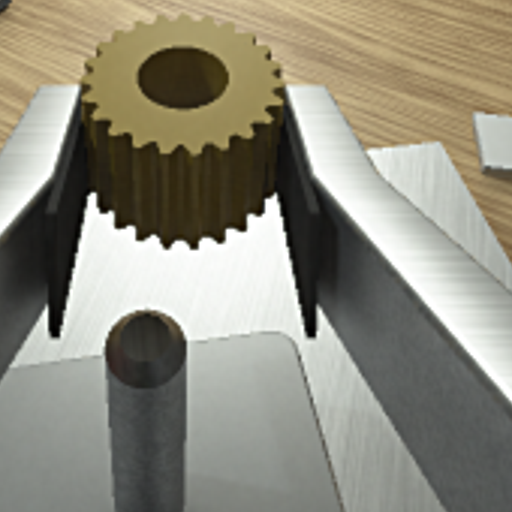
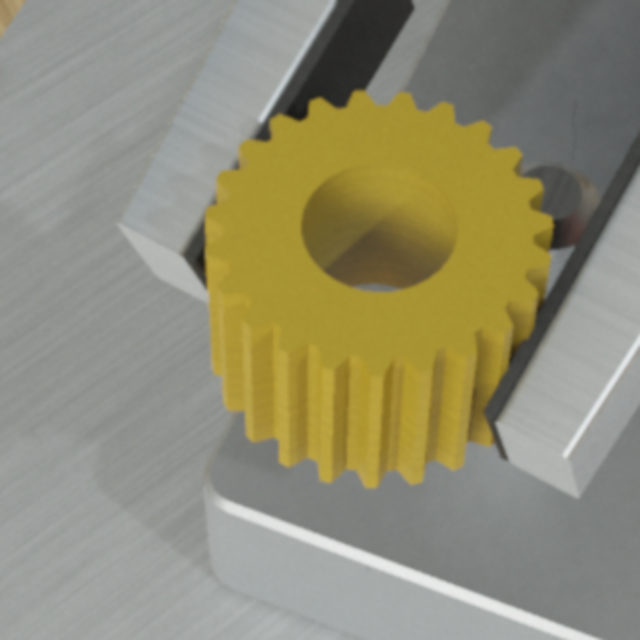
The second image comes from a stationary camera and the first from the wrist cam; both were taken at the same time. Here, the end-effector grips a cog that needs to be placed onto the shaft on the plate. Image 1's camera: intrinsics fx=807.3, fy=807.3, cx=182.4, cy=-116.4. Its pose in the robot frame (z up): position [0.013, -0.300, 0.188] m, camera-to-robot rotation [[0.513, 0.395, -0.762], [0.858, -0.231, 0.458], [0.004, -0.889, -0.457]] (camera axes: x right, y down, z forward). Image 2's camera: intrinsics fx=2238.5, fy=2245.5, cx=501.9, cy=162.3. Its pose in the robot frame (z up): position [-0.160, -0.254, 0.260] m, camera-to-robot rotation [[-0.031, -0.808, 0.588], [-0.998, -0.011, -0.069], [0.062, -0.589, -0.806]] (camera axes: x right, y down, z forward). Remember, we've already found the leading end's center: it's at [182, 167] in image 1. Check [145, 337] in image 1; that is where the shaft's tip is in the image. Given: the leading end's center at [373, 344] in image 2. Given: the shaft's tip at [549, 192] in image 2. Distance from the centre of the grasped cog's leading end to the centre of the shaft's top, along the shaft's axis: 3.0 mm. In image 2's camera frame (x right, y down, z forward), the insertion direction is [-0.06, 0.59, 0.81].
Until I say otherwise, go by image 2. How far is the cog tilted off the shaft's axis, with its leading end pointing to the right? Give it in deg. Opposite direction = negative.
-0.5
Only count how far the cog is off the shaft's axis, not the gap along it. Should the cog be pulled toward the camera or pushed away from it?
pushed
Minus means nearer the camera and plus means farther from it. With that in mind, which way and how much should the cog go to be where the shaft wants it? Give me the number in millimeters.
+19.5 mm
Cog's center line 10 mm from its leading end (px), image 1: [182, 116]
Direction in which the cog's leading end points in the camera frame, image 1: [0.00, 0.88, 0.48]
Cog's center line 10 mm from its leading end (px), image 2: [377, 278]
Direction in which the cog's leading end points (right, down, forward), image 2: [-0.07, 0.60, 0.79]
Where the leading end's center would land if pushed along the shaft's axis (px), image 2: [373, 363]
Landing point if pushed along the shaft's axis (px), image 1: [182, 182]
